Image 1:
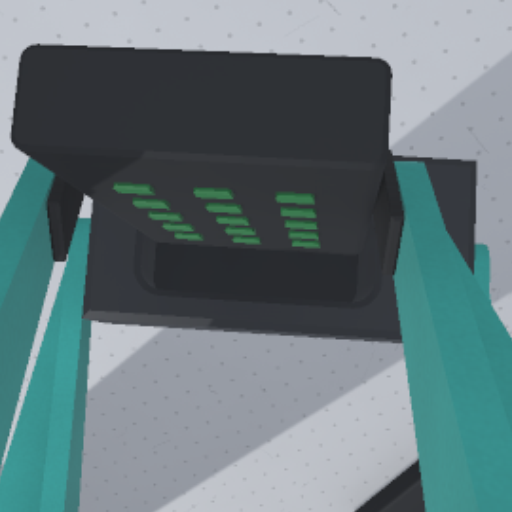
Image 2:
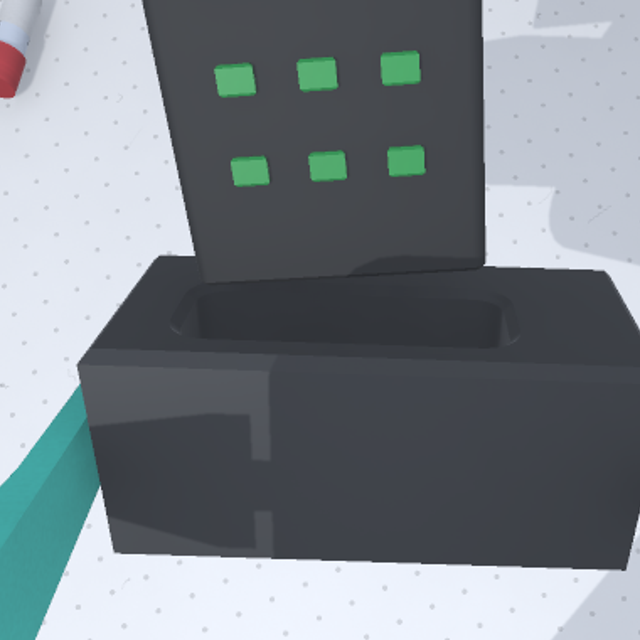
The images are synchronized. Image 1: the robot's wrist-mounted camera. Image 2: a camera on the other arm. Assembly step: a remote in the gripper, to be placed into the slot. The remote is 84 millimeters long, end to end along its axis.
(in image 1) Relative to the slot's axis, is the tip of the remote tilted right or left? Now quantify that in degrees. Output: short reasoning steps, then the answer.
Tip at [257, 217]
50 mm back along its center line: [230, 166]
If it were straight, that would be at [263, 169]
The difference has a component of 33.5 px left
At about 6.61 px/mm, that's 33.5 / 6.61 = 5.1 mm
Its back end leans asin(5.1 / 50) = 6° that way, so its tip points right
So: 6° right
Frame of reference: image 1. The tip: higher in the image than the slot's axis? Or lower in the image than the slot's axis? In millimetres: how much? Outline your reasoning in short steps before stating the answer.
Tip at [257, 217], slot at [258, 250]
Gap along the axis ≈ 5.4 mm
Pushed straight in, it lands at [256, 221]
Its miss has a component of 29.2 px toward the top of the picture
Scale that way ≈ 4.71 px/mm
Offset = 29.2 / 4.71 = 6.2 mm
So: 6.2 mm higher
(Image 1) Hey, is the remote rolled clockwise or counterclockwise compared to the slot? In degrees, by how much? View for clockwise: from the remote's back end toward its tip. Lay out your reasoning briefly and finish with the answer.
Across its tip, its midline runs from [156, 211] to [360, 224]
Matched to the slot, that would run from [156, 212] to [360, 222]
So it's rolled about 1° clockwise
So: 1° clockwise
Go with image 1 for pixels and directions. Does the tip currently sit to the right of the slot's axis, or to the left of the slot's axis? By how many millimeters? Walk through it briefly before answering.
Tip at [257, 217], slot at [258, 250]
Gap along the axis ≈ 5.4 mm
Pushed straight in, it lands at [256, 221]
Its miss has a component of 2.1 px left
Scale that way ≈ 4.74 px/mm
Offset = 2.1 / 4.74 = 0.4 mm
So: 0.4 mm left
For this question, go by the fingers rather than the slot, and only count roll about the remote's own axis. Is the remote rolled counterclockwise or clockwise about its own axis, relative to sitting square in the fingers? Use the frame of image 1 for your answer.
Clockwise
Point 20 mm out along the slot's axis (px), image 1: [261, 238]
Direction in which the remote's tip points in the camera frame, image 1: [0.11, 0.17, 0.98]
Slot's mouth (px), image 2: [347, 311]
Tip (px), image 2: [344, 263]
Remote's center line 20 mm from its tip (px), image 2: [330, 132]
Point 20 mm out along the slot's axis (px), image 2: [347, 182]
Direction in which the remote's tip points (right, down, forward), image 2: [0.07, 0.85, 0.51]
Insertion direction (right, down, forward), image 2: [-0.03, 0.85, 0.52]
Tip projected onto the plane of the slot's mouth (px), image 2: [344, 295]
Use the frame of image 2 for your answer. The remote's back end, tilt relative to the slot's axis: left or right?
Left
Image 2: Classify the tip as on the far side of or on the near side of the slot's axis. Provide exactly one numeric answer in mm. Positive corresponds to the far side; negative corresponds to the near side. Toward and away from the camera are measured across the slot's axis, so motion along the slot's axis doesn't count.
6.2
